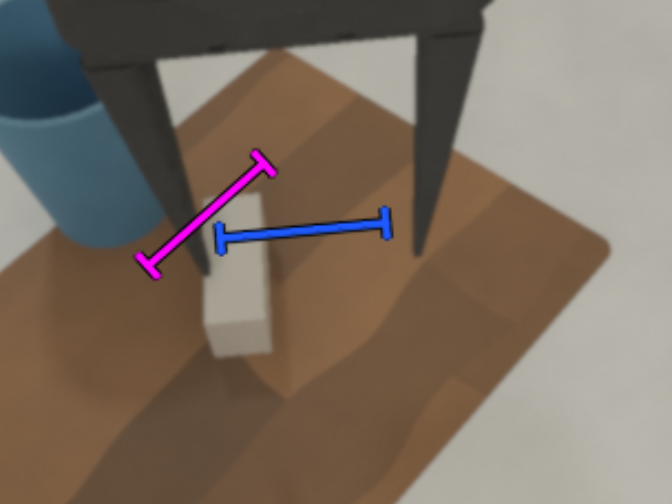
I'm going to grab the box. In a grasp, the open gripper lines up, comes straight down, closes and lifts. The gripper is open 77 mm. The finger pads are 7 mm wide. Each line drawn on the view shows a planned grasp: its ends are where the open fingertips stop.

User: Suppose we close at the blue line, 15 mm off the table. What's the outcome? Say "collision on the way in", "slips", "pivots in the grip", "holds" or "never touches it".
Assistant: collision on the way in
